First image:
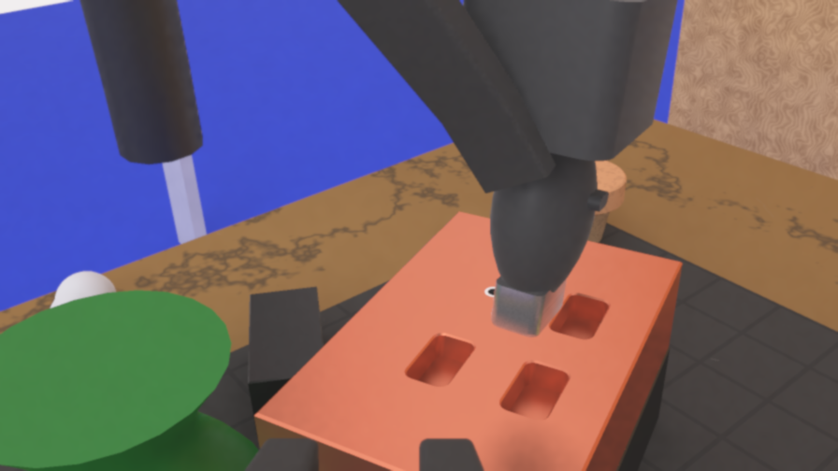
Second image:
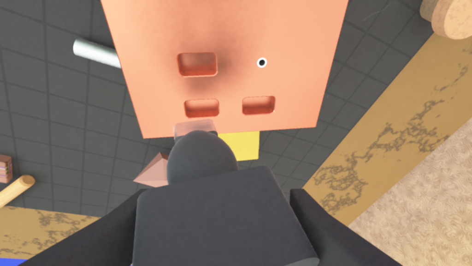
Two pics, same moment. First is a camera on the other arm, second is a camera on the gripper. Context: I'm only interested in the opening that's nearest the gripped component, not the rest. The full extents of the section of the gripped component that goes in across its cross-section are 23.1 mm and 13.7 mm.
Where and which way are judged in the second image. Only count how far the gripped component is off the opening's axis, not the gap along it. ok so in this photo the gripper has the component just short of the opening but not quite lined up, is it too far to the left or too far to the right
too far to the left
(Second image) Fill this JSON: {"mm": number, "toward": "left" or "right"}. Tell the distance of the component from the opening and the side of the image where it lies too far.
{"mm": 4.2, "toward": "left"}
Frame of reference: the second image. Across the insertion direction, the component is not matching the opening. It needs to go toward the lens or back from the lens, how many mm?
Back from the lens, 1.9 mm.
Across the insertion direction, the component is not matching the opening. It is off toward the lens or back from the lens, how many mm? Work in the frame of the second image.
Toward the lens, 1.9 mm.
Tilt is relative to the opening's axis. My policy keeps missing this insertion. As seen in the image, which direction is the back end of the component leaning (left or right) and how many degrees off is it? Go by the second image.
Right, 9.4 degrees
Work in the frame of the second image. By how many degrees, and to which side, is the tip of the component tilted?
9.4° to the left
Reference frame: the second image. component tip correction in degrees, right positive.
9.4
